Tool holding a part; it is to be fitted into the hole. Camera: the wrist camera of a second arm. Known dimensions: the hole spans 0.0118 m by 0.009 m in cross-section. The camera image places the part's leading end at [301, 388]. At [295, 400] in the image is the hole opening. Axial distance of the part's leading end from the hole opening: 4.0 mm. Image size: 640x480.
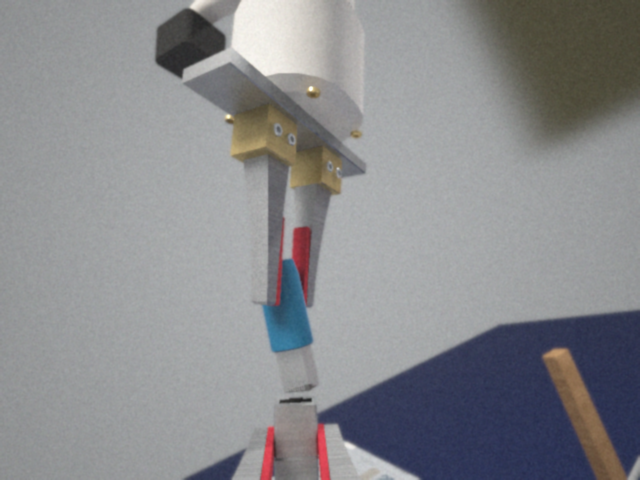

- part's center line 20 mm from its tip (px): [289, 334]
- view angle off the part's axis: 77 degrees
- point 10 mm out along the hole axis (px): [295, 371]
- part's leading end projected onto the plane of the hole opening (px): [302, 400]

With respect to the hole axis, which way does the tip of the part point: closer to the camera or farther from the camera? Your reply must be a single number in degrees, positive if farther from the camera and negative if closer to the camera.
+2

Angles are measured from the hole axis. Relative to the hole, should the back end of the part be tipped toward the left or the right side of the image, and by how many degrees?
Toward the right side, 12 degrees

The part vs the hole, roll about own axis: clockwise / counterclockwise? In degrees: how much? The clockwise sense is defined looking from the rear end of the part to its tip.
34 degrees clockwise
